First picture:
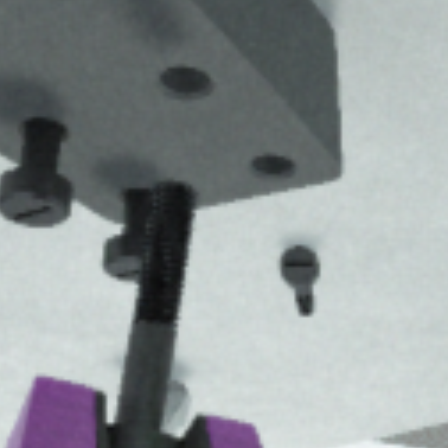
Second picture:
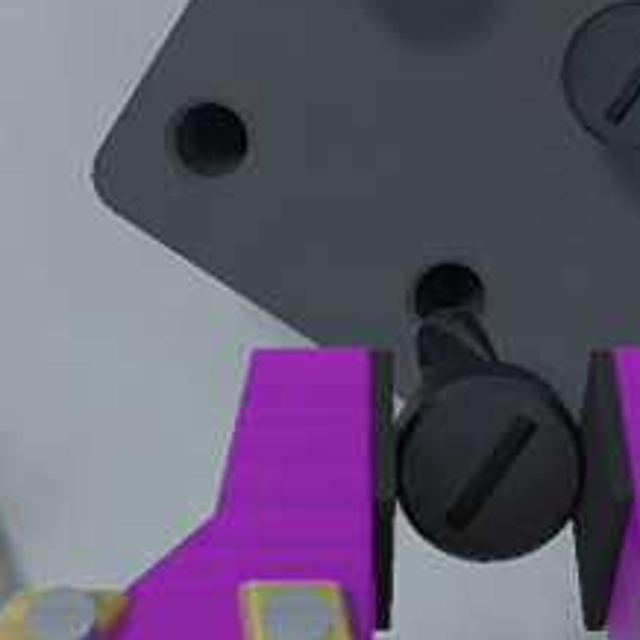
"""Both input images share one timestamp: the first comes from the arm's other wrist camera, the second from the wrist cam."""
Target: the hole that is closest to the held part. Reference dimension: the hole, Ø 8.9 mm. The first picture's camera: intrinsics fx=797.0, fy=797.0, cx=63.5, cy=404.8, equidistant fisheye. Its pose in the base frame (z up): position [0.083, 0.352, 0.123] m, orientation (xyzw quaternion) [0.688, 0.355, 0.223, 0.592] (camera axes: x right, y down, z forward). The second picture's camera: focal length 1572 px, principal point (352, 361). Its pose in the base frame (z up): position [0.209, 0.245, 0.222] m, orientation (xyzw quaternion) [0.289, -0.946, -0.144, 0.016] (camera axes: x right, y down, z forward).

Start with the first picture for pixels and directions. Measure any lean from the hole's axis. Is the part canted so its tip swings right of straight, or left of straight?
Right

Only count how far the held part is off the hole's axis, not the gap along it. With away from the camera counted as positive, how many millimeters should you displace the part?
-1 mm

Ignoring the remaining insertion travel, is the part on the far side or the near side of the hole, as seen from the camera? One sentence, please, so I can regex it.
It is on the far side.

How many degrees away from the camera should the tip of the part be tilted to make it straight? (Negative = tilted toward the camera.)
2°
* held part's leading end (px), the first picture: (175, 189)
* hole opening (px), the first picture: (184, 84)
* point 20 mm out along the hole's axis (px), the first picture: (178, 179)
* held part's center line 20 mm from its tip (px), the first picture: (158, 300)
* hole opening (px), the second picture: (450, 300)
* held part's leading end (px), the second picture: (451, 342)
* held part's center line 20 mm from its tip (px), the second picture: (464, 386)
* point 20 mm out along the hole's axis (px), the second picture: (451, 345)
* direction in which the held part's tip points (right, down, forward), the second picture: [0.00, -0.22, 0.98]
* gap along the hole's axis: 22 mm
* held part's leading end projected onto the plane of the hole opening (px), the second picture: (450, 294)
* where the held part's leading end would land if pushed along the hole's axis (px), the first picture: (182, 86)

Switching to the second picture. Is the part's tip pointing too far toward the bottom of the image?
Yes
